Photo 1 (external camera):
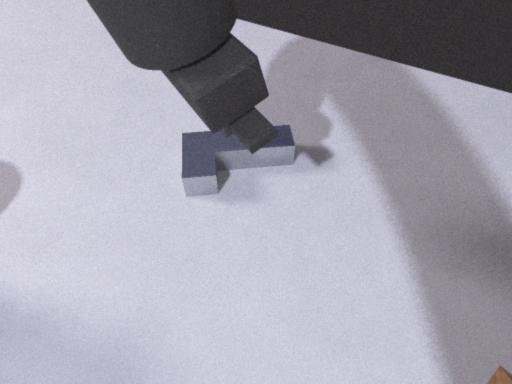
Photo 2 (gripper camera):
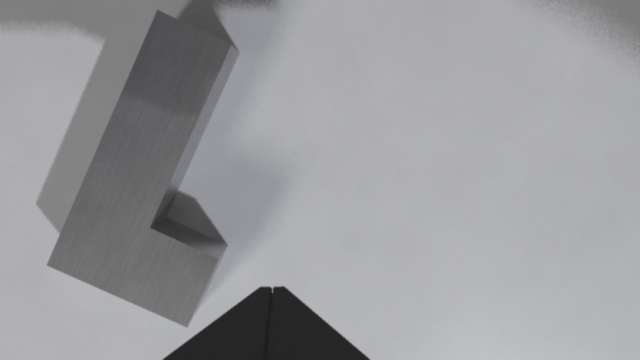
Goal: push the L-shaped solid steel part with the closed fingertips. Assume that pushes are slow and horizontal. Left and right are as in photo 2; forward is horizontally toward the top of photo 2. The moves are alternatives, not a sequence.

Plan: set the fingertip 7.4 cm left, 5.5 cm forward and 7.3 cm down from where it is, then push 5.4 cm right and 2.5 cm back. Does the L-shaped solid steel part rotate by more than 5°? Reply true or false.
true

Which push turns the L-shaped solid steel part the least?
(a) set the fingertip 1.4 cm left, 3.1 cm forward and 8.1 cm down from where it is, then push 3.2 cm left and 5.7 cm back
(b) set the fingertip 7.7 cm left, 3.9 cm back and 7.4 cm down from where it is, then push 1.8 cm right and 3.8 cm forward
(b)

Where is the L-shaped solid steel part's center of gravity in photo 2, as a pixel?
[153, 179]

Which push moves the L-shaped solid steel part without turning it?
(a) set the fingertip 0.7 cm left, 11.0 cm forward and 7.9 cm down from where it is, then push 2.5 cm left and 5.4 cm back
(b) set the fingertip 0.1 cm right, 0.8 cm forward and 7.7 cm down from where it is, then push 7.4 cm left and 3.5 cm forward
(a)

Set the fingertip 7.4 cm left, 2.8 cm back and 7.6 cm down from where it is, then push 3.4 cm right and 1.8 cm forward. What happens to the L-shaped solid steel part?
It slides, and turns counterclockwise by about 20° (seen from above).

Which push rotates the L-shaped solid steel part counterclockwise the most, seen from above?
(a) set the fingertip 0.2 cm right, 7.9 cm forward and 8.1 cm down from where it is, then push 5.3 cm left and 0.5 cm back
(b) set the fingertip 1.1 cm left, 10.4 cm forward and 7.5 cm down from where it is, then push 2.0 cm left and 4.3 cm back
(a)

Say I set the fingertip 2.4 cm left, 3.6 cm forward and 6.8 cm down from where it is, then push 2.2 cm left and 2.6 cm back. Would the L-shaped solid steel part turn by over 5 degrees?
No.
